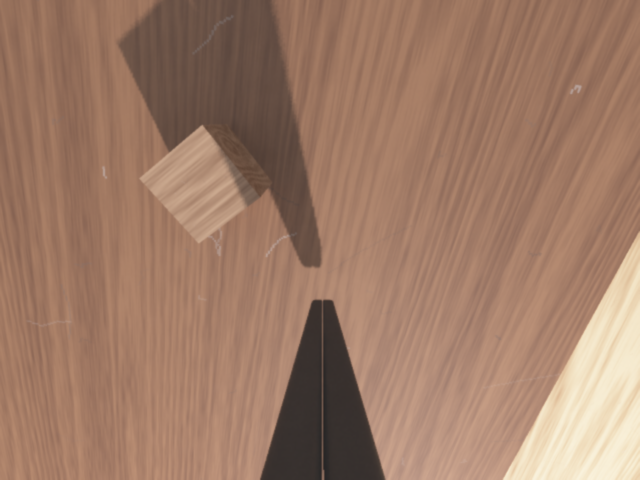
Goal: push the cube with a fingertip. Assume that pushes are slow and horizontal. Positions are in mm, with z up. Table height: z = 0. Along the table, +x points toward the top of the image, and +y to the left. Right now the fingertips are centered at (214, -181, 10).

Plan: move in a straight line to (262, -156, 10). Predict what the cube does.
It slides, and turns counterclockwise by about 30° (seen from above).

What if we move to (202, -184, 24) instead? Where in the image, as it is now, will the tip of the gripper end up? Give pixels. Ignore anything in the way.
(331, 360)
